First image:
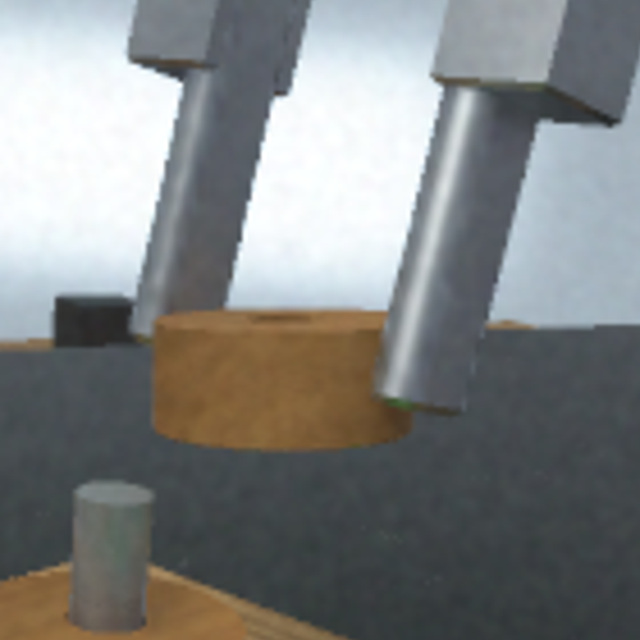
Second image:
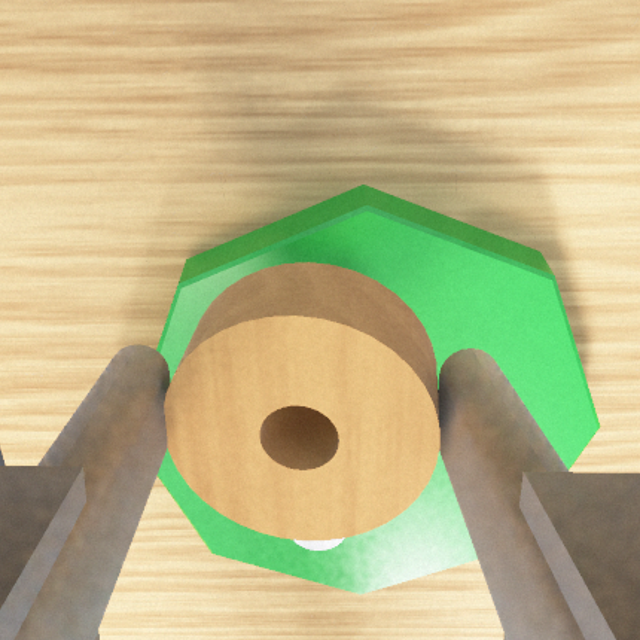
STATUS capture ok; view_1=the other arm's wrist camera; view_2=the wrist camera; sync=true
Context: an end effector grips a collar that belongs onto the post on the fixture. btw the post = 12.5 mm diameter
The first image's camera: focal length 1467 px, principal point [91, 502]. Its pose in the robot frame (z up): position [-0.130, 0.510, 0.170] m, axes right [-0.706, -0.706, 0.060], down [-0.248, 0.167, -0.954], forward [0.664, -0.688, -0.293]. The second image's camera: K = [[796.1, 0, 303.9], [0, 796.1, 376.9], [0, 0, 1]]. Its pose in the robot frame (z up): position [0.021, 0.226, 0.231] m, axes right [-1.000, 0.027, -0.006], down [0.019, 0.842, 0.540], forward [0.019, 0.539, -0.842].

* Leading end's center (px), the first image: [282, 428]
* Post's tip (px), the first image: [114, 493]
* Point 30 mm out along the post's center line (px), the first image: [127, 304]
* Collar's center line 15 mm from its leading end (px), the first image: [283, 343]
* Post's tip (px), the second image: [318, 529]
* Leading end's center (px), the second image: [311, 375]
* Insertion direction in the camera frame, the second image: [0.01, -0.54, 0.84]
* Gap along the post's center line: 5 mm
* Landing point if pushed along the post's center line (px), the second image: [311, 362]
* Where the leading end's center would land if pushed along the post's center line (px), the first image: [279, 453]

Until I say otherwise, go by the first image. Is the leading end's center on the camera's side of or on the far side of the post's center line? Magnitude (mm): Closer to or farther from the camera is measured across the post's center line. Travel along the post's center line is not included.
Far side, 33 mm

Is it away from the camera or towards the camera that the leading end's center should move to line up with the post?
Towards

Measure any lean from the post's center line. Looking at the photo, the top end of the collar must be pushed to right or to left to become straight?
right

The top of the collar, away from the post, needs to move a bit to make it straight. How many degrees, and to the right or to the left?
4.8° to the right

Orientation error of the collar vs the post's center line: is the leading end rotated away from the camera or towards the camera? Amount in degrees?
Towards, 4.2°

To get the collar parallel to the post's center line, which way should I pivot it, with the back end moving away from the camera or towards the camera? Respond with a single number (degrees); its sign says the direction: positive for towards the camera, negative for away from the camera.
4.2

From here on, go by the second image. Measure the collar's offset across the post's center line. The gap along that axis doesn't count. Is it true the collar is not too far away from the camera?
Yes
